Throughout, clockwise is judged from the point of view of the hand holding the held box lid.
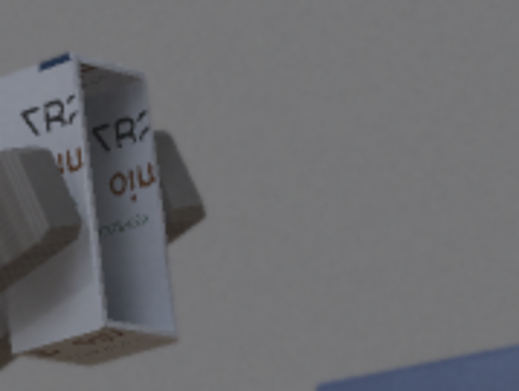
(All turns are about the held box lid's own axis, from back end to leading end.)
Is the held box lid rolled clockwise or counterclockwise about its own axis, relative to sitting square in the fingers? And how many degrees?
counterclockwise, 13 degrees
